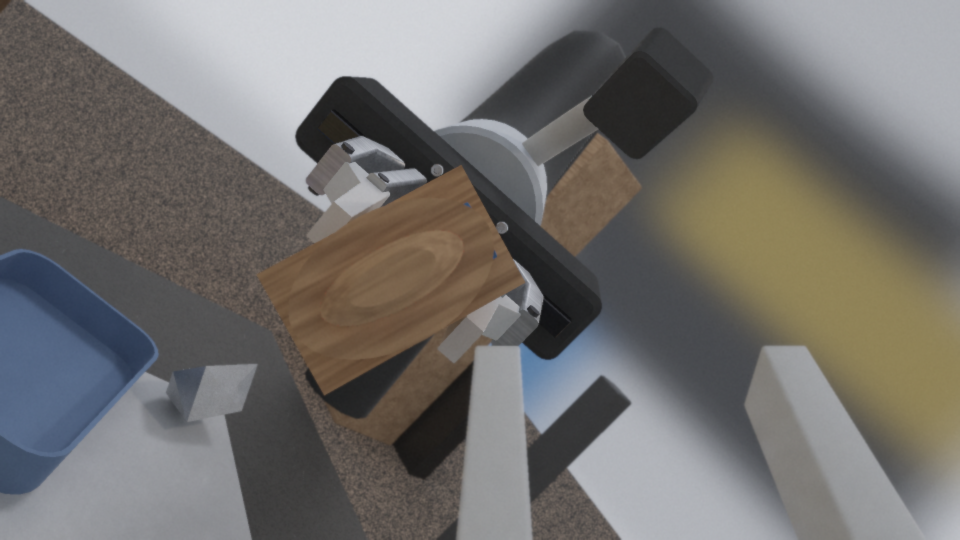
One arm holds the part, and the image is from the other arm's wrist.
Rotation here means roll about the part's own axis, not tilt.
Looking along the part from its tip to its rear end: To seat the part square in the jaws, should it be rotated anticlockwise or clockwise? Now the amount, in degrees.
Anticlockwise, 20 degrees

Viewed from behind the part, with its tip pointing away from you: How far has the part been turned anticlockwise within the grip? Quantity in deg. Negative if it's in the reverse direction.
20
